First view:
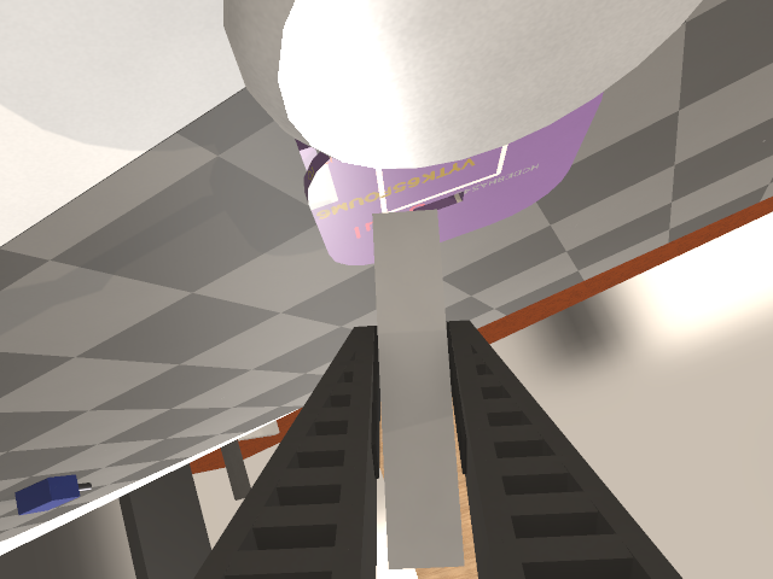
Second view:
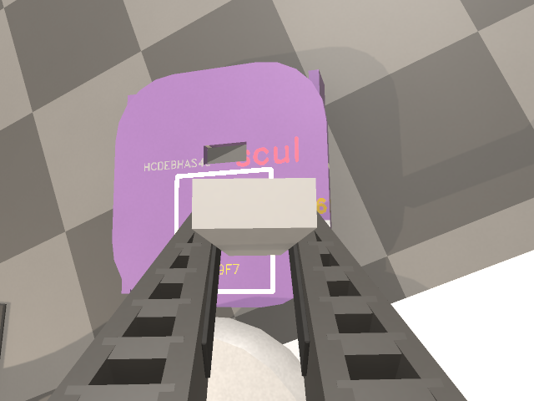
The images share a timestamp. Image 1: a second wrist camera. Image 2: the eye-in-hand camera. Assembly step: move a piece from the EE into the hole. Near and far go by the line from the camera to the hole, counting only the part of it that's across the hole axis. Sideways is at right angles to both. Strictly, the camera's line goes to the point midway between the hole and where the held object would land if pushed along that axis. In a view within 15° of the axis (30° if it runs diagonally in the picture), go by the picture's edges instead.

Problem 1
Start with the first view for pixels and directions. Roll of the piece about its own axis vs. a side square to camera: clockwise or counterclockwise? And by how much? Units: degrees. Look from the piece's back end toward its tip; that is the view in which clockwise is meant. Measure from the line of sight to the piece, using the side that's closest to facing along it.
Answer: 0°
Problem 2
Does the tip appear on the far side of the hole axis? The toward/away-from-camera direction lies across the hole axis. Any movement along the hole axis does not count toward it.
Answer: no
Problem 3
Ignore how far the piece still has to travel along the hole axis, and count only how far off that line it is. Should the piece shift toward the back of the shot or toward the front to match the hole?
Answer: Toward the back
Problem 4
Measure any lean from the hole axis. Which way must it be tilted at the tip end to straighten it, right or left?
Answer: left
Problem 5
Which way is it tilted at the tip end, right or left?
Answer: right
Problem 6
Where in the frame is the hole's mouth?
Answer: (438, 205)
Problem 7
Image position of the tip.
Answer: (405, 216)
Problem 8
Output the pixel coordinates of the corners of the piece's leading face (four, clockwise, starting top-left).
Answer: (372, 213), (437, 209), (436, 219), (374, 223)
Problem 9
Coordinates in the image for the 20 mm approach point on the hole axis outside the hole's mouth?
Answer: (469, 276)
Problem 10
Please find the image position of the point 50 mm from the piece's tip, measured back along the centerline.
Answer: (420, 476)
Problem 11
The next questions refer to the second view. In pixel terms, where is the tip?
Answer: (254, 245)
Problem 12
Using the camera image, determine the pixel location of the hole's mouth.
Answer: (224, 153)
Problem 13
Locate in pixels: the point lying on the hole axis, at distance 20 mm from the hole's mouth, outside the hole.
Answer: (195, 133)
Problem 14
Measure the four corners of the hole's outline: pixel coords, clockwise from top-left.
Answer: (203, 145), (246, 141), (246, 160), (203, 164)
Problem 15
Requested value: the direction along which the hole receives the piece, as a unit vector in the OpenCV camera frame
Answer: [0.27, 0.13, 0.95]
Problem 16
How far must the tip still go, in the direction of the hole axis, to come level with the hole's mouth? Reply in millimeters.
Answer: 11.5 mm
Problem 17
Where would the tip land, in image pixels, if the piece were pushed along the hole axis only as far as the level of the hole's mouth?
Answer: (267, 246)
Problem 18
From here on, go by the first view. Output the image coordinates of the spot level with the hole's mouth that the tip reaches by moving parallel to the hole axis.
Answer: (385, 168)
